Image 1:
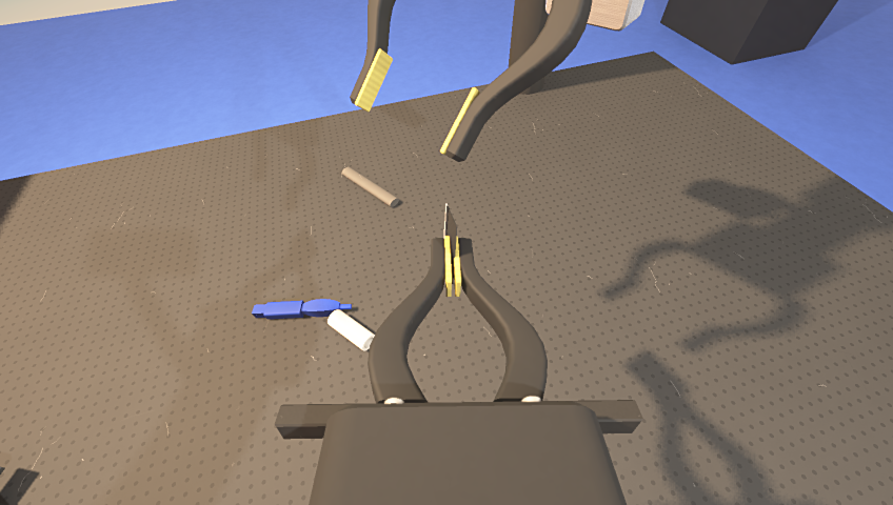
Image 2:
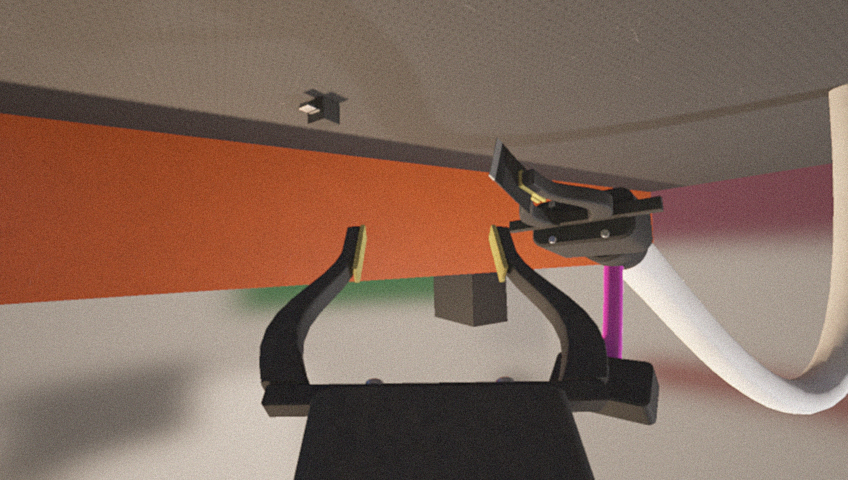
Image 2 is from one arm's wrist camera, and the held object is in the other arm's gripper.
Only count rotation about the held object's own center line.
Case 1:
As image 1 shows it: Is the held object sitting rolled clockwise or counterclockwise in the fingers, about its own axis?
Clockwise

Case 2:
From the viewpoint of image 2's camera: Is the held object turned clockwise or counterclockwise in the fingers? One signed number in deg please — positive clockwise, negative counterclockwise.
-3

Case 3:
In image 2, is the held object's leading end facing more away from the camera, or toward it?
Toward
